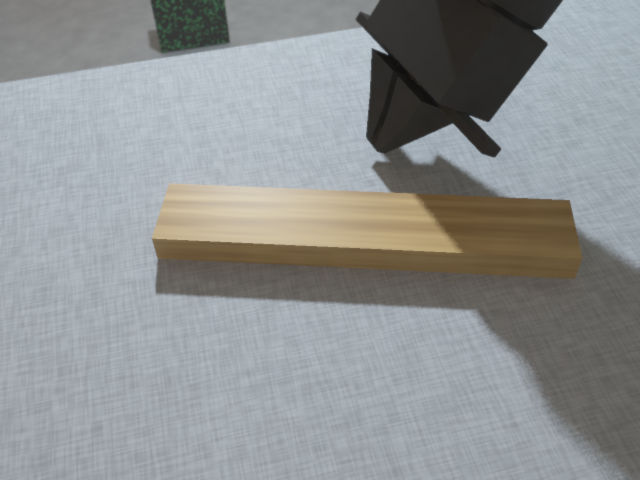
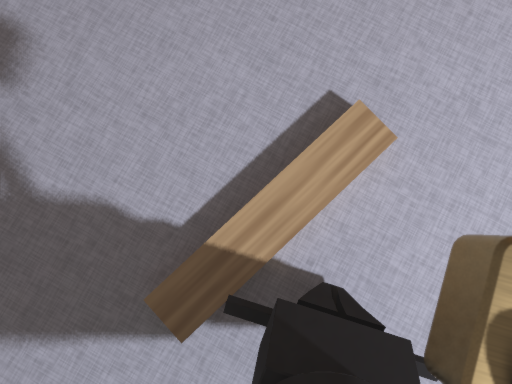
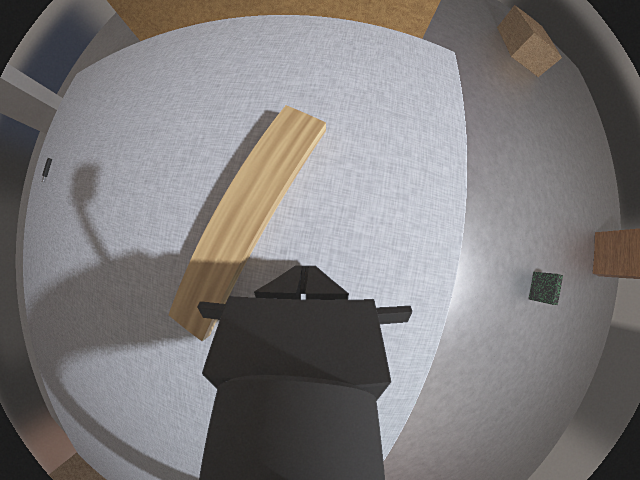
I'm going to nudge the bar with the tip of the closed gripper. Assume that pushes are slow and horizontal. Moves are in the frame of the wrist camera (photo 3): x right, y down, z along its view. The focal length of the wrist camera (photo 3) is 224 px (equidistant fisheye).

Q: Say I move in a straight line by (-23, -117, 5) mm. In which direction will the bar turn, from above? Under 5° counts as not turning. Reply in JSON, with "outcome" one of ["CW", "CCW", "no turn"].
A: {"outcome": "CCW"}

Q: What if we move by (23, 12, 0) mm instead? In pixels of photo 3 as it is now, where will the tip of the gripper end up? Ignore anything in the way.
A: (336, 282)
